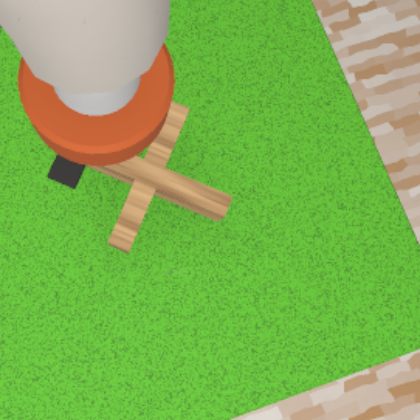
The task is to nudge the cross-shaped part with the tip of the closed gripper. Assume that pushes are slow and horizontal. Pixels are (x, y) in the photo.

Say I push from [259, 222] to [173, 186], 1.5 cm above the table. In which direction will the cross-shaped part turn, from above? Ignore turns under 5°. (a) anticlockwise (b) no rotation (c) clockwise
b
